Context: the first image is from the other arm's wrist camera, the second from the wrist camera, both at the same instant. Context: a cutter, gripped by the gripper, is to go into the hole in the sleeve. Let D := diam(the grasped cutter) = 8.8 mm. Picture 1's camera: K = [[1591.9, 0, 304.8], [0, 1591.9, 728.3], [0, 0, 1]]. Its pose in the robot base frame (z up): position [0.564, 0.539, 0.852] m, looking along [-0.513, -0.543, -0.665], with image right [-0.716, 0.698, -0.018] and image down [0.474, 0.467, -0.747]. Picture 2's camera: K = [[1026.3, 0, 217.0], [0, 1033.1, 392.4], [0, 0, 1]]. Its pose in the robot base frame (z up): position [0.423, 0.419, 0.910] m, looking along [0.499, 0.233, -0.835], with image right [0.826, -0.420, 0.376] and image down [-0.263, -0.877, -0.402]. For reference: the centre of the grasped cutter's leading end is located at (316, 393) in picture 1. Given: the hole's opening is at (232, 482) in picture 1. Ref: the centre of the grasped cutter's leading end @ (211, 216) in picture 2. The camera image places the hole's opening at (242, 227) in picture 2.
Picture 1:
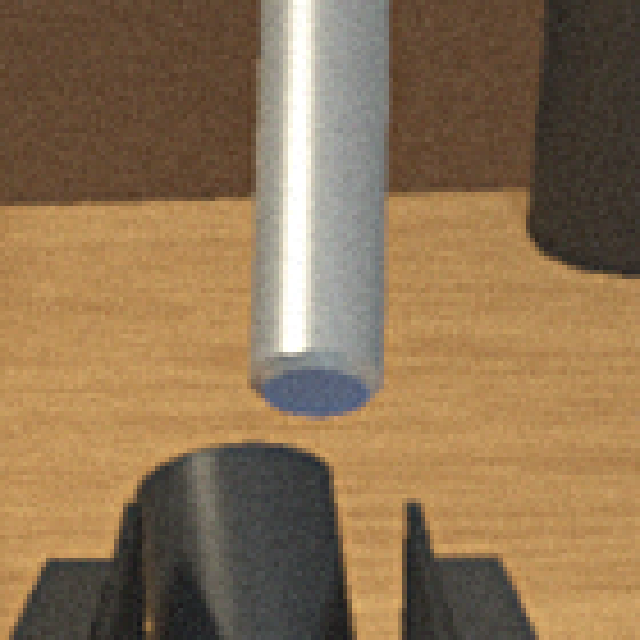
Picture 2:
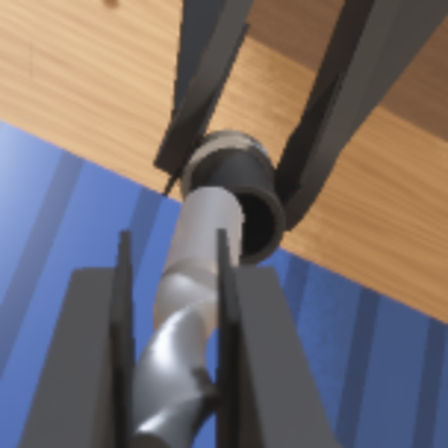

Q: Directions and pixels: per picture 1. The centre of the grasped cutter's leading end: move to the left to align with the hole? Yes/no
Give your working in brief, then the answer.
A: Leading end at (316, 393), hole at (232, 482)
Gap along the axis ≈ 5.0 mm
Pushed straight in, it lands at (326, 465)
Its miss has a component of 94.9 px to the right
Scale that way ≈ 15.63 px/mm
Offset = 94.9 / 15.63 = 6.1 mm
So: yes
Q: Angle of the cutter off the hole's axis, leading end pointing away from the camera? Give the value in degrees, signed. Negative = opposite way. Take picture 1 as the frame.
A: -1
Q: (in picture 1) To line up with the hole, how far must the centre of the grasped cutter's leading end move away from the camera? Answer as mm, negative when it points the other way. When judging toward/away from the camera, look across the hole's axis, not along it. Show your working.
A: Picture 1: leading end at (316, 393), hole at (232, 482)
Picture 2: leading end at (211, 216), hole at (242, 227)
Let g be the gap along the axis, d the offset away from picture 1's camera, and s the offset to the right in picture 1
s ≈ 6.1 mm
In picture 1 it looks 4.9 mm out along the axis: 0.92 g - 0.38 d + 0.01 s = 4.9
In picture 2 it looks -2.8 mm out along the axis: 0.36 g + 0.63 d - 0.68 s = -2.8
Solving: g = 5.0 mm, d = -0.7 mm
So: 0.7
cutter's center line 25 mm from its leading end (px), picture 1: (323, 59)
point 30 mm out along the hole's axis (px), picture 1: (181, 76)
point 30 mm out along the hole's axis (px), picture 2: (270, 313)
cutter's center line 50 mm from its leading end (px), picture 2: (183, 364)
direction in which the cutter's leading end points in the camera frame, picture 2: [0.05, -0.43, 0.90]
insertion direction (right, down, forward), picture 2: [-0.09, -0.48, 0.87]
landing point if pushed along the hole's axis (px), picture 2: (208, 204)
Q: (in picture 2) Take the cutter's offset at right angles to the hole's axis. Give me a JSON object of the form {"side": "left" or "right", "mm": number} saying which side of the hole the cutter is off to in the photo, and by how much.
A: {"side": "left", "mm": 3.8}
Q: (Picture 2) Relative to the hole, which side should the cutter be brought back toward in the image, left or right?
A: Right
